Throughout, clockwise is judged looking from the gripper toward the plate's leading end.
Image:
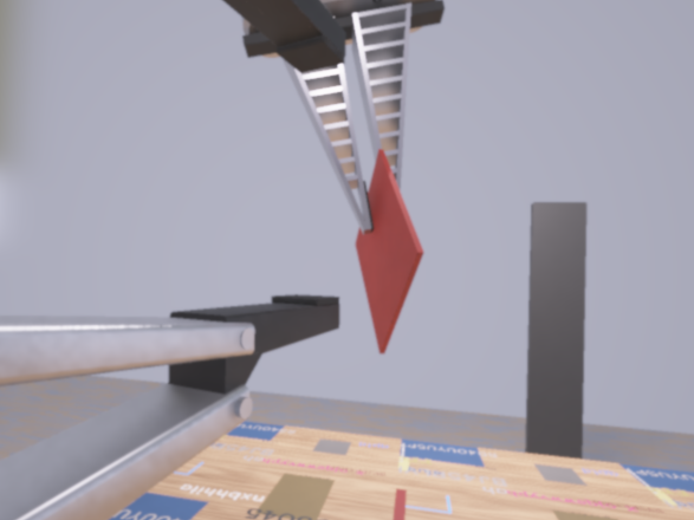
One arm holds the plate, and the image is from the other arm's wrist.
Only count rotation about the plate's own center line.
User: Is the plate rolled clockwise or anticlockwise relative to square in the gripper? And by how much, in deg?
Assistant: anticlockwise, 16 degrees
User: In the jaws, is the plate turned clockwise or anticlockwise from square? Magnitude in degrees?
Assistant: anticlockwise, 16 degrees
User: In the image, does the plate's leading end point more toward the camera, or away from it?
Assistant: toward
